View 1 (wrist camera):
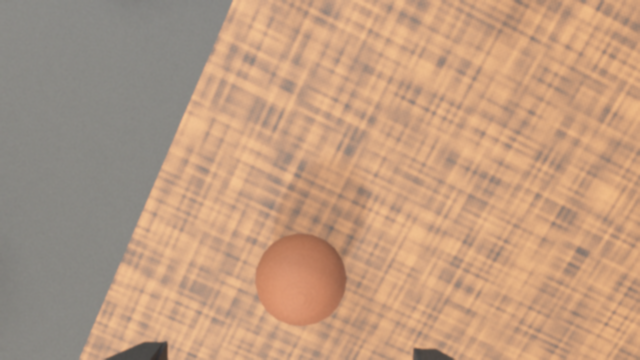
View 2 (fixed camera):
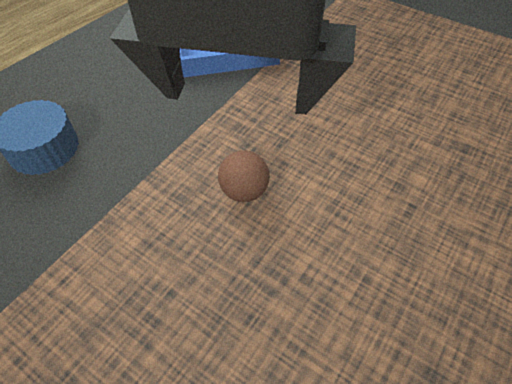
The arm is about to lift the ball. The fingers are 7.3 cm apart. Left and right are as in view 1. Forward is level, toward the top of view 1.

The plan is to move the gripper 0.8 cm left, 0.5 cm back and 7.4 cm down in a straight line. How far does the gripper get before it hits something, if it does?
All the way
